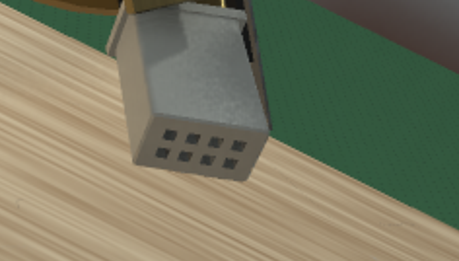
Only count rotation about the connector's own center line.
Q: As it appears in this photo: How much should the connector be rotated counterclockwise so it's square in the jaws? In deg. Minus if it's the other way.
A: 28
